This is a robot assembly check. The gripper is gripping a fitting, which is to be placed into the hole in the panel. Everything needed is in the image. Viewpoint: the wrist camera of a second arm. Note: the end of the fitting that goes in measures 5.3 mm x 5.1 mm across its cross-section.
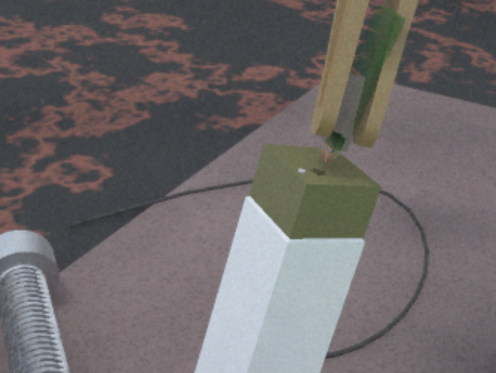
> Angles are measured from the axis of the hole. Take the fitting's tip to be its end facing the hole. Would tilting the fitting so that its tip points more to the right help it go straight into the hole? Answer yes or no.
yes
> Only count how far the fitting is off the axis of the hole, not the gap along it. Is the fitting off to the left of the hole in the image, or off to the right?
It's off to the right.
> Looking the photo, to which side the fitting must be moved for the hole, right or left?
Left
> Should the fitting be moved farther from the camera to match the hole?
No
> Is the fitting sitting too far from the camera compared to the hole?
Yes
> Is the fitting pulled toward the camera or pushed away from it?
pushed
